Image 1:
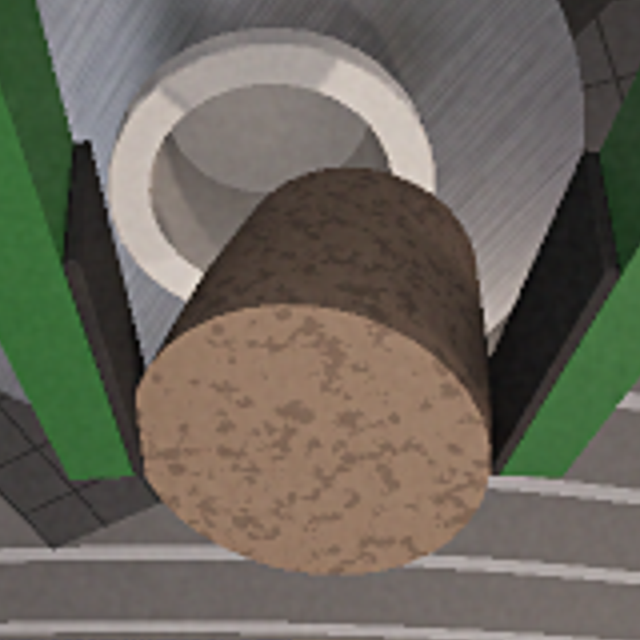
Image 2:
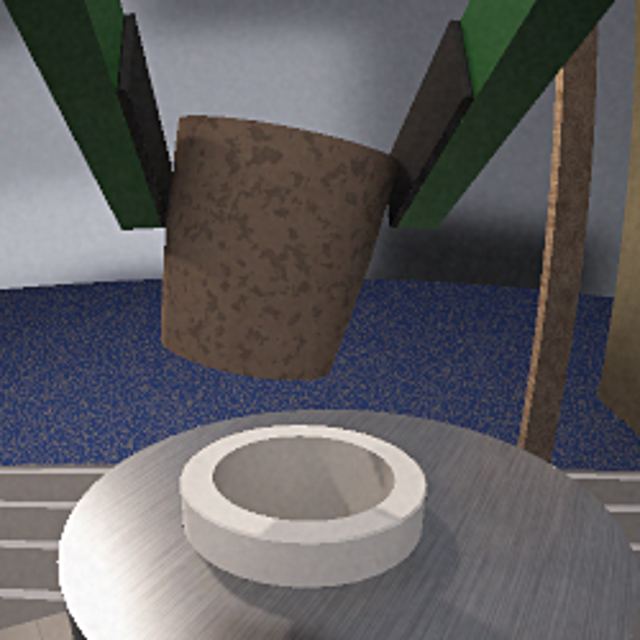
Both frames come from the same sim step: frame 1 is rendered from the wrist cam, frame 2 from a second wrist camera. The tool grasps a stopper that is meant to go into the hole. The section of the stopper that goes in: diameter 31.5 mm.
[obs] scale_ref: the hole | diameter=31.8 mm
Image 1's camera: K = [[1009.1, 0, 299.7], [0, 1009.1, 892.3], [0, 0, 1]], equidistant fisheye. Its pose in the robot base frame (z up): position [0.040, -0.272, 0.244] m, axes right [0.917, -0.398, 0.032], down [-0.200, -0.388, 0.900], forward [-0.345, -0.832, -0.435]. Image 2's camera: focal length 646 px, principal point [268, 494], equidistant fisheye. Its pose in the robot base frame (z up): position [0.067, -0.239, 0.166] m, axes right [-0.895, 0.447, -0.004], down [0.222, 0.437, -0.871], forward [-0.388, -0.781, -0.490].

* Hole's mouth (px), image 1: [271, 191]
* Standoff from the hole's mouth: 0.022 m
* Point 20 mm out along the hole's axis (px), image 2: [306, 362]
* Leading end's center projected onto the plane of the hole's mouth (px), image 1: [344, 195]
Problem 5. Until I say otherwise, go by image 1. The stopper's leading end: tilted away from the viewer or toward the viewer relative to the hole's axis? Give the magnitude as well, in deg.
Toward, 1°
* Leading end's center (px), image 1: [356, 269]
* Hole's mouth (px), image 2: [304, 473]
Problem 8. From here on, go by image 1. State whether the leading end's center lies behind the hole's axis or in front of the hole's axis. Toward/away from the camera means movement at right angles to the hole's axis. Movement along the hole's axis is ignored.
Behind
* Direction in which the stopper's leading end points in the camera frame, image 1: [0.17, -0.90, 0.40]
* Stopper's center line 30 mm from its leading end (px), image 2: [283, 166]
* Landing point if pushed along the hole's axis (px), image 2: [248, 472]
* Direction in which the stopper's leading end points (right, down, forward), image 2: [-0.19, 0.88, 0.44]
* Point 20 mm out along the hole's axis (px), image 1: [272, 258]
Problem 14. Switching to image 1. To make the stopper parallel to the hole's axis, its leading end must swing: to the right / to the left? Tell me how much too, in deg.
Left, 12°
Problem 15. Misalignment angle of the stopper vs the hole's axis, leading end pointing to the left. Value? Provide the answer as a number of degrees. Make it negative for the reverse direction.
-12
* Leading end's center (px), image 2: [246, 351]
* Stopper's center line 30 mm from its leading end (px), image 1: [315, 424]
